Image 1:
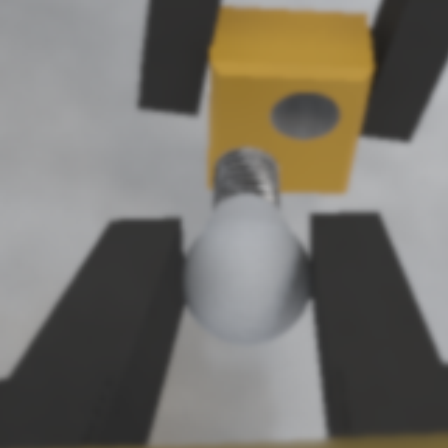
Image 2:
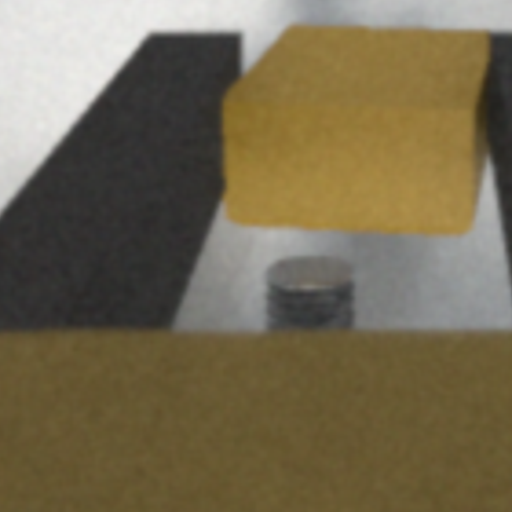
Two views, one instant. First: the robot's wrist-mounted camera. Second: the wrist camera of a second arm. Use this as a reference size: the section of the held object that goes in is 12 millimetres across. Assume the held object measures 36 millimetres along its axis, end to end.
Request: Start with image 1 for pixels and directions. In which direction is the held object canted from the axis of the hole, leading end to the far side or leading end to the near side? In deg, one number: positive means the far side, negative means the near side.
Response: 5.2
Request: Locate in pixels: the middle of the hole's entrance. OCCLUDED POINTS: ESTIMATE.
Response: (305, 116)
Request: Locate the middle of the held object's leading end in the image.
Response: (246, 168)
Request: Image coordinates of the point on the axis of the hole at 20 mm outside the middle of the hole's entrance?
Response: (309, 201)
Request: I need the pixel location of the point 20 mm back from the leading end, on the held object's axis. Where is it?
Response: (247, 254)
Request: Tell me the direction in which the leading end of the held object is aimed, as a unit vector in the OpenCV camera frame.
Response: [-0.06, -0.77, 0.64]
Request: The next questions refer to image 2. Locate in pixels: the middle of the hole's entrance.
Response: (390, 201)
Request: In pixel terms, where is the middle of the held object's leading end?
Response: (310, 269)
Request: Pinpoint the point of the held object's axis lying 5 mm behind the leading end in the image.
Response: (310, 305)
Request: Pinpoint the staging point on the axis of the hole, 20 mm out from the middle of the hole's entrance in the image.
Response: (391, 346)
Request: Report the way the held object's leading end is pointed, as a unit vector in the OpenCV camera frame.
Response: [0.02, -0.98, -0.19]
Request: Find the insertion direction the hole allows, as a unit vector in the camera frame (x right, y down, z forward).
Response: [0.01, -0.96, -0.28]
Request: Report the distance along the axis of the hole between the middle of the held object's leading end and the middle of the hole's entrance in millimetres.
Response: 10.9 mm
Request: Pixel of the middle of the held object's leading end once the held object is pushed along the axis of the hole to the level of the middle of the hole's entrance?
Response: (307, 190)
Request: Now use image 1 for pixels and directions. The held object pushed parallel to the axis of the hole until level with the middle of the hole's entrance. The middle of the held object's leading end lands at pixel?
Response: (245, 123)
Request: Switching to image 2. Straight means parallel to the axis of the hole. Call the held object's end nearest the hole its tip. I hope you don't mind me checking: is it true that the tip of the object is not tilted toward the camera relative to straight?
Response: Yes
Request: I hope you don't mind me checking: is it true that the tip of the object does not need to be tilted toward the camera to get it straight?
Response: No
